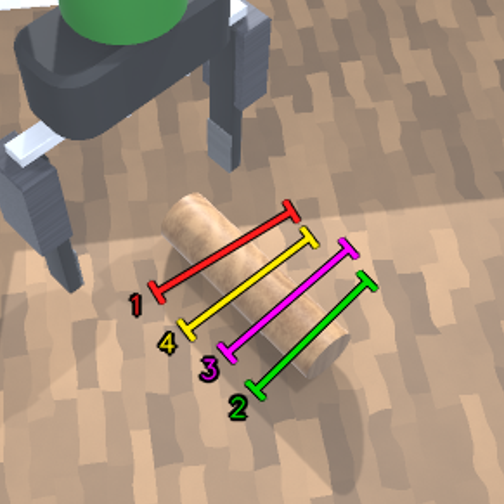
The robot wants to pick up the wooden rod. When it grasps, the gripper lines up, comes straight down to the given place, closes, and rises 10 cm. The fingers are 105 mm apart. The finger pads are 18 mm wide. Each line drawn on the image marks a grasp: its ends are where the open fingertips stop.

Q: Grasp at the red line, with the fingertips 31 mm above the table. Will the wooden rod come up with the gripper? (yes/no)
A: no
